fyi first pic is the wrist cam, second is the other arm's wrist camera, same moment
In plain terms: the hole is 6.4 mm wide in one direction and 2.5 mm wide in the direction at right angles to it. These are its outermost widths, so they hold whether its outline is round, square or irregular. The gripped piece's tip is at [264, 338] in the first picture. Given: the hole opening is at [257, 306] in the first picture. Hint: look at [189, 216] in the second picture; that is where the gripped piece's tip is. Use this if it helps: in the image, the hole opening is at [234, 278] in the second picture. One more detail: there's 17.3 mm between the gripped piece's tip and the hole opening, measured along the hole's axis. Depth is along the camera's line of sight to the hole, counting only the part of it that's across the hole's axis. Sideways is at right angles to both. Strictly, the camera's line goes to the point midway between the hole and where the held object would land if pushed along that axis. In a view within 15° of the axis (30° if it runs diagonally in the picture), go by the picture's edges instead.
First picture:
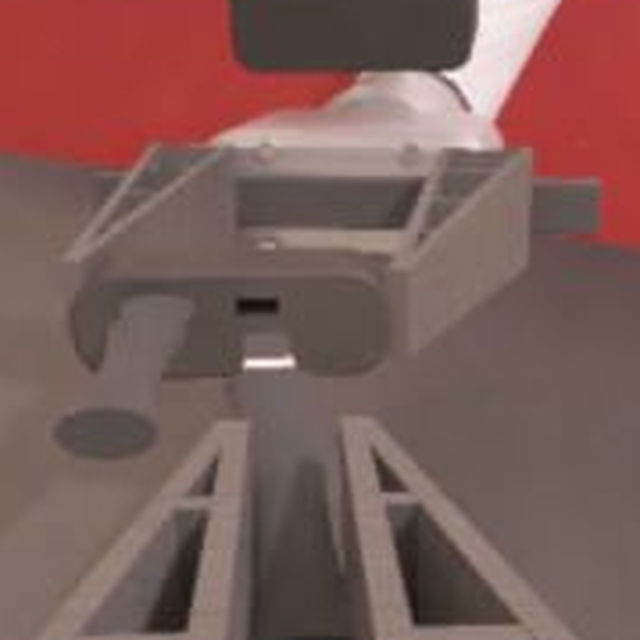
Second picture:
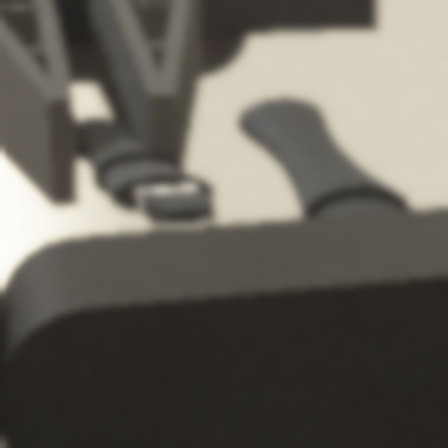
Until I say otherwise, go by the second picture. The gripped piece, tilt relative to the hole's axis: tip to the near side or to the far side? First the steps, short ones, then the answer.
Tip at [189, 216]
50 mm back along its center line: [110, 151]
If it were straight, that would be at [134, 98]
The difference has a component of 36.8 px to the far side
At about 7.67 px/mm, that's 36.8 / 7.67 = 4.8 mm
Its tail end leans asin(4.8 / 50) = 6° that way, so its tip points to the near side
So: near side
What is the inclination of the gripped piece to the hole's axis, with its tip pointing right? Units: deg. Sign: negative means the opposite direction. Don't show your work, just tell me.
7
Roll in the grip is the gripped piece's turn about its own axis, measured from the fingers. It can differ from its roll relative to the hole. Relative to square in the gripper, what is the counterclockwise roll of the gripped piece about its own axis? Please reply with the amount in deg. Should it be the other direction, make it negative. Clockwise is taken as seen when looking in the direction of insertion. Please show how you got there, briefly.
Across its tip, its midline runs from [188, 208] to [189, 223]
Square in the fingers, that would run from [188, 208] to [189, 223]
So it's rolled about 0°
So: 0
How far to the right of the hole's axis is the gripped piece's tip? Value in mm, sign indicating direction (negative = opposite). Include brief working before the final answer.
Tip at [189, 216], hole at [234, 278]
Gap along the axis ≈ 17.3 mm
Pushed straight in, it lands at [217, 278]
Its miss has a component of 14.7 px left
Scale that way ≈ 12.0 px/mm
Offset = 14.7 / 12.0 = 1.2 mm
So: -1.2
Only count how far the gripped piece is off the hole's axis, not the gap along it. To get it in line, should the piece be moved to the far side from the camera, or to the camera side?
To the far side from the camera, 0.6 mm.
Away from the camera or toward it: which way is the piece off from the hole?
toward
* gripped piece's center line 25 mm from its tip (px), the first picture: [277, 427]
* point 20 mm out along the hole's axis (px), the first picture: [253, 345]
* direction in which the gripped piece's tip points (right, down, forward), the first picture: [-0.09, -0.40, 0.91]
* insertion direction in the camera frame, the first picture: [-0.02, -0.28, 0.96]
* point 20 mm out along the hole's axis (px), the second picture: [199, 208]
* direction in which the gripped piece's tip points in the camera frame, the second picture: [0.29, 0.14, -0.95]
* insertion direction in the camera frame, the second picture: [0.23, 0.27, -0.93]
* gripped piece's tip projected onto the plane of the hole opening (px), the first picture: [266, 305]
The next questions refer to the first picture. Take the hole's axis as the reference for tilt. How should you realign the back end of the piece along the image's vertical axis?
Tilt it up
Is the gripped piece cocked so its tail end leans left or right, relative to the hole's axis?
right
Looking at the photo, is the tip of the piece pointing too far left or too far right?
It's pointing too far left.
